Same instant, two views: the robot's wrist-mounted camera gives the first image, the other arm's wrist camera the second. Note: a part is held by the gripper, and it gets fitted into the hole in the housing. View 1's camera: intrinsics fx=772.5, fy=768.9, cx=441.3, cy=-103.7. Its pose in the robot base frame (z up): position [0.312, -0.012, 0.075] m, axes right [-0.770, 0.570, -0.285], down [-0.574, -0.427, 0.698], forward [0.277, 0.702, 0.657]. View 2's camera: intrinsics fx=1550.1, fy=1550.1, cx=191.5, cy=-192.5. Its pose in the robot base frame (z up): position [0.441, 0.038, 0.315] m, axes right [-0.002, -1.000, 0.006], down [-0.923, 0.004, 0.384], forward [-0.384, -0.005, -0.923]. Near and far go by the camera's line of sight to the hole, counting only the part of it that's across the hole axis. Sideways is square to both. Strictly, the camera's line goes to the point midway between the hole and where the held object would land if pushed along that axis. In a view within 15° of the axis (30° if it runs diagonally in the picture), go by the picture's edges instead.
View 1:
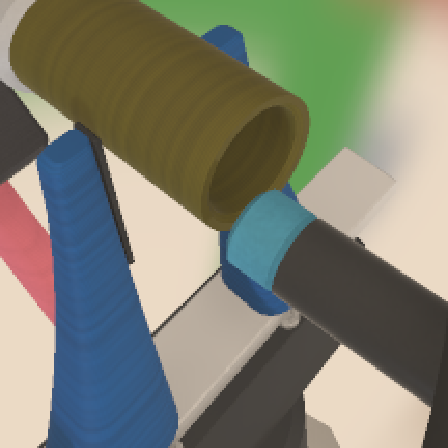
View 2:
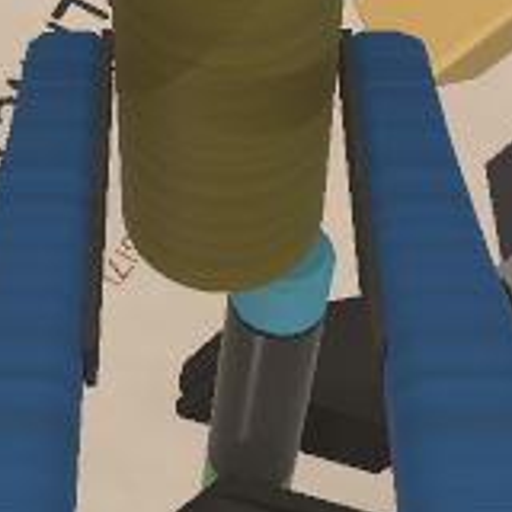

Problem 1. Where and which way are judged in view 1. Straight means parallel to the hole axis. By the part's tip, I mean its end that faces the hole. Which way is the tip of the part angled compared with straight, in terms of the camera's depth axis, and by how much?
Toward the camera, 8°

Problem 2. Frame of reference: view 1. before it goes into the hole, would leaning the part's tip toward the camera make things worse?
yes
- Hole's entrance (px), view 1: (259, 162)
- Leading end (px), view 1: (249, 222)
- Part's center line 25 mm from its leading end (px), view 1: (402, 327)
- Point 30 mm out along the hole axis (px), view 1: (428, 278)
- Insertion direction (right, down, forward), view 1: [-0.82, -0.32, 0.47]
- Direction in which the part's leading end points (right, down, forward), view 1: [-0.85, -0.38, 0.35]
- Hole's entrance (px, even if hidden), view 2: (222, 203)
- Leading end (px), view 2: (286, 246)
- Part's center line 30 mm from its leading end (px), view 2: (257, 417)
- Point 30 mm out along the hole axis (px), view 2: (219, 354)
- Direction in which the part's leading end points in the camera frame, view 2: [0.08, -0.82, -0.57]
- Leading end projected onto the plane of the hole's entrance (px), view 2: (288, 220)
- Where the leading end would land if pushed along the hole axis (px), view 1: (225, 204)

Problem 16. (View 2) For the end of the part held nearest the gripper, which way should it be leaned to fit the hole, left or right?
right

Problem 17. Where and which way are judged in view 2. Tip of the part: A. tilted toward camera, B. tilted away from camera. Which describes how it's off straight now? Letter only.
B
